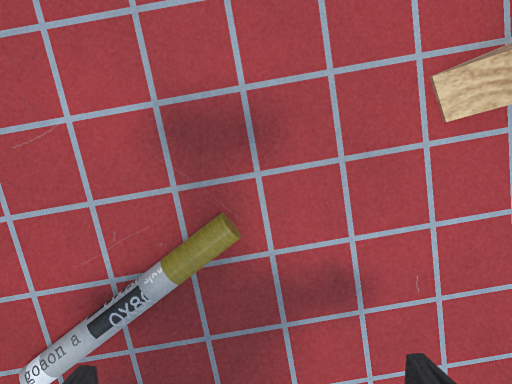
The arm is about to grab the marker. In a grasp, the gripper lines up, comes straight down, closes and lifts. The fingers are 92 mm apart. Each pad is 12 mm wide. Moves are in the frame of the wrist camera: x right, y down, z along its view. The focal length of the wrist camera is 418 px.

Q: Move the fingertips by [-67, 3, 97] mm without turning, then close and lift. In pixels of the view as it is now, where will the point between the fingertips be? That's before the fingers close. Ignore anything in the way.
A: [129, 301]

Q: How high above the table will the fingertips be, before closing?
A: 5 mm

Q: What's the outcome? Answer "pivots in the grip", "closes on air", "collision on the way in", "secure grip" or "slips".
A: secure grip

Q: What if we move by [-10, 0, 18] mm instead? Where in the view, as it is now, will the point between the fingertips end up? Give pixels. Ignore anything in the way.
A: [225, 354]

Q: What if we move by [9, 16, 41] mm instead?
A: [275, 372]
